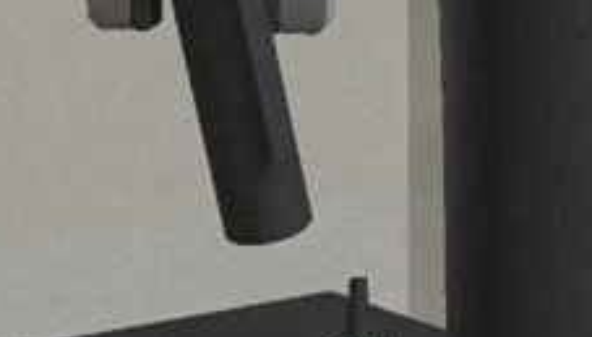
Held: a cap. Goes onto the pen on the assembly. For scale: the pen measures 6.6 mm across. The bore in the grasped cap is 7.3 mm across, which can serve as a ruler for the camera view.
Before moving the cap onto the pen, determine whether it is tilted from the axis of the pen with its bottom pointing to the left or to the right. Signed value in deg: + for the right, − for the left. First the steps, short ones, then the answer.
Bottom at [269, 228]
20 mm back along its center line: [234, 71]
If it were straight, that would be at [269, 63]
The difference has a component of 34.3 px to the left
At about 8.36 px/mm, that's 34.3 / 8.36 = 4.1 mm
Its rear end leans asin(4.1 / 20) = 12° that way, so its bottom points to the right
Final answer: 12

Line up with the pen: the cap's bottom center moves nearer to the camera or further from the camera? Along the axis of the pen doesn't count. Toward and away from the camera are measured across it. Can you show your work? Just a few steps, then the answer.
Bottom at [269, 228], pen at [358, 278]
Gap along the axis ≈ 1.4 mm
Pushed straight on, it lands at [269, 240]
Its miss has a component of 37.7 px further from the camera
Scale that way ≈ 2.02 px/mm
Offset = 37.7 / 2.02 = 18.7 mm
Final answer: nearer

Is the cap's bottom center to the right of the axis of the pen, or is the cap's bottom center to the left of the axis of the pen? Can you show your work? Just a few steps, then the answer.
Bottom at [269, 228], pen at [358, 278]
Gap along the axis ≈ 1.4 mm
Pushed straight on, it lands at [269, 240]
Its miss has a component of 88.9 px to the left
Scale that way ≈ 8.66 px/mm
Offset = 88.9 / 8.66 = 10.3 mm
Final answer: left

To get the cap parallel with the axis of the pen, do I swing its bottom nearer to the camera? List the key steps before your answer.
If it were straight, the cap would be seen about 78° from end-on
It's seen about 70° from end-on
Its rear end leans 78 - 70 = 8° nearer to the camera, so its bottom points further from the camera
Final answer: yes

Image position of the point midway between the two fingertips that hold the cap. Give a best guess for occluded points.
[211, 28]

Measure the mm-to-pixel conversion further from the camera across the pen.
2.2

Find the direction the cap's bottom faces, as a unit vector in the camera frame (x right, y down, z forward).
[0.21, 0.96, 0.18]
